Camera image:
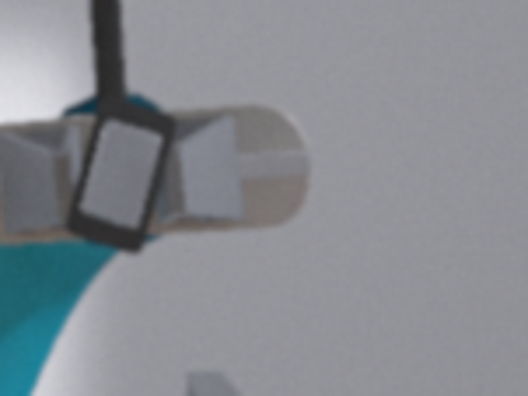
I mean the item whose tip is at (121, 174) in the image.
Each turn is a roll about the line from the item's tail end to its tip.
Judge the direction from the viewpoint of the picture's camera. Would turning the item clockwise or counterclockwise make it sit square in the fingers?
counterclockwise
